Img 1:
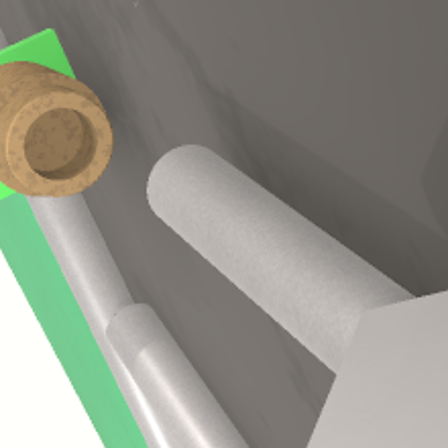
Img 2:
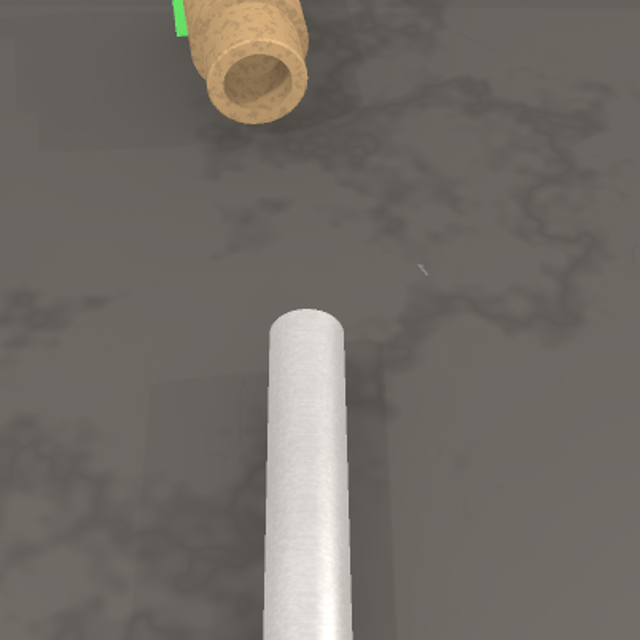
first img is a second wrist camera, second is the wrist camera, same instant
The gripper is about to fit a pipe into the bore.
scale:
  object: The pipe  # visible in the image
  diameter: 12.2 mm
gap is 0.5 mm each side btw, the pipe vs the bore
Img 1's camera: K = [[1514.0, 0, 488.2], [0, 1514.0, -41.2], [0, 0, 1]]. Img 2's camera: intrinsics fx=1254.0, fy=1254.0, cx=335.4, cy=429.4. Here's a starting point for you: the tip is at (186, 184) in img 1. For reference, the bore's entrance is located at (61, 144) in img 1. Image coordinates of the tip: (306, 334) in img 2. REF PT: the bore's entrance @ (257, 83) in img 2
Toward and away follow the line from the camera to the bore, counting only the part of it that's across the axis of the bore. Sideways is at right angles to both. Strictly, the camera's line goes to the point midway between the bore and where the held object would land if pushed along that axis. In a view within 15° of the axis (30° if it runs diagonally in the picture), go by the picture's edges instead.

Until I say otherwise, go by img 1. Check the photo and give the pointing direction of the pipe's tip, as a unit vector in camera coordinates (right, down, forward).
[-0.52, -0.16, 0.84]
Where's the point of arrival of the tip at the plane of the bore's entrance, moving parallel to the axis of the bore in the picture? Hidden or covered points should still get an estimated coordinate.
(87, 130)
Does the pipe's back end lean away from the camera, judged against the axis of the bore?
yes
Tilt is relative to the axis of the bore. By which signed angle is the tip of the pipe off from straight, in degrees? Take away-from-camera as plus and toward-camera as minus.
-7.3°
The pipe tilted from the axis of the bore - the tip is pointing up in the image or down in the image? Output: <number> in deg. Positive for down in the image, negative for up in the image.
-4.2
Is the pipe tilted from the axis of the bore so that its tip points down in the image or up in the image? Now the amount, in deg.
up, 4.2 degrees
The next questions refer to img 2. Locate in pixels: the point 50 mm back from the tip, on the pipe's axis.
(307, 597)
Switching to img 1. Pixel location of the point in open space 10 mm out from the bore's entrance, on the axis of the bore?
(73, 152)
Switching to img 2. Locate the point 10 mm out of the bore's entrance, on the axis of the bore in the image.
(264, 115)
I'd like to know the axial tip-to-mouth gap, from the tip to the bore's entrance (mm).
61.9 mm
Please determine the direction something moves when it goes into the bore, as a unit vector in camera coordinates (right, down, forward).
[-0.16, -0.77, 0.62]
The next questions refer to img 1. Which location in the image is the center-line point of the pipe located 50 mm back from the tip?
(335, 302)
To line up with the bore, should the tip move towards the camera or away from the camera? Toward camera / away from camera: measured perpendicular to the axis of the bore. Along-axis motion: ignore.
towards
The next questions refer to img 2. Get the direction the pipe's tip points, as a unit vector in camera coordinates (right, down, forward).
[-0.02, -0.78, 0.62]
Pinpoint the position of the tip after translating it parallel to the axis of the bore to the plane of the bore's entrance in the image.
(259, 106)
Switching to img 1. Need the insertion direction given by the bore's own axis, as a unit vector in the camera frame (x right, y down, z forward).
[-0.47, -0.03, 0.88]
